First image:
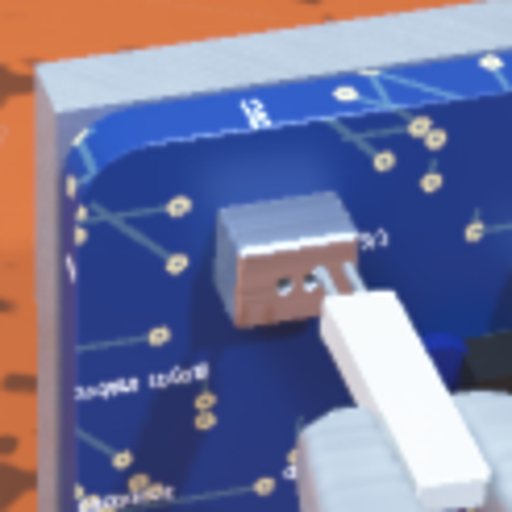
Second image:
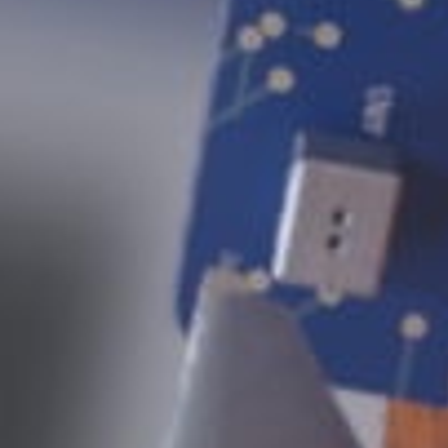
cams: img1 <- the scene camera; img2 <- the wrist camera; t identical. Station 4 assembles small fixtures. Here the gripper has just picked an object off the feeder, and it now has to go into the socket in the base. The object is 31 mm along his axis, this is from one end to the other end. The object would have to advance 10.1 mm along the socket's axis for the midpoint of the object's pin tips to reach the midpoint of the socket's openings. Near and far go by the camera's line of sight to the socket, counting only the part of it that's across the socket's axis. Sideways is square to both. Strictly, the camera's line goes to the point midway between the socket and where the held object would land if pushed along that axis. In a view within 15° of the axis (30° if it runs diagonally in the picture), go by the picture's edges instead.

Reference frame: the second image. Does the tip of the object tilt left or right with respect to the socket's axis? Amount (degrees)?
Can't tell exactly from this view: probably between 18° left and 16° right. I'd look again from closer, or from another side.

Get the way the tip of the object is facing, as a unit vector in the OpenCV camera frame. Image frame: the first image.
[-0.24, -0.63, 0.73]

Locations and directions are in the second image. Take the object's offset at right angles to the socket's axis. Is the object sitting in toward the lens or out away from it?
in

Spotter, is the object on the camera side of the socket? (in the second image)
Yes

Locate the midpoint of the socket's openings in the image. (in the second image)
(337,231)

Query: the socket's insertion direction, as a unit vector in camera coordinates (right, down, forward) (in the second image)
[0.05, -0.25, 0.97]

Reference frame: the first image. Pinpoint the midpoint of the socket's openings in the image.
(298,283)

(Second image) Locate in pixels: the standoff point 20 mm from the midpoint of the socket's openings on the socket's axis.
(336,346)

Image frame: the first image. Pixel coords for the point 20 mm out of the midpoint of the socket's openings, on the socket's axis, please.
(368,418)

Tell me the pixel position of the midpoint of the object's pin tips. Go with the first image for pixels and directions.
(333,268)

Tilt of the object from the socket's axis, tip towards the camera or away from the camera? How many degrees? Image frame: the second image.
Unclear from this view: probably between 30° towards and 5° away. I'd look again from closer, or from another side.

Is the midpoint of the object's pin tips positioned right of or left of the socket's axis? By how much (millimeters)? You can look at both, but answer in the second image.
left, 9.0 mm

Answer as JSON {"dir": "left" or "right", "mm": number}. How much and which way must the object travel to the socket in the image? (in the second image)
{"dir": "right", "mm": 9.0}

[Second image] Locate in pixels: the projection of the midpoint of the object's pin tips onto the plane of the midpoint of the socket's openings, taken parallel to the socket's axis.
(234,216)

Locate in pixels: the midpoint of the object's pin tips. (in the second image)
(227,269)

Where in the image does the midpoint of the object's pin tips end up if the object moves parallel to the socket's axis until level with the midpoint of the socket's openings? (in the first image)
(298,203)

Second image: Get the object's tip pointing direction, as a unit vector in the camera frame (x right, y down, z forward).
[0.06, -0.26, 0.96]

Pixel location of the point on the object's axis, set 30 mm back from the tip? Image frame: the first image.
(446,485)

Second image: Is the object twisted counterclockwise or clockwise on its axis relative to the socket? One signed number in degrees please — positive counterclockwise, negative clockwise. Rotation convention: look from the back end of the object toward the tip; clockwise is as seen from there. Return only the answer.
-3

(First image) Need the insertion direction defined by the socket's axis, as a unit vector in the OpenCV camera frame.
[-0.25, -0.64, 0.72]
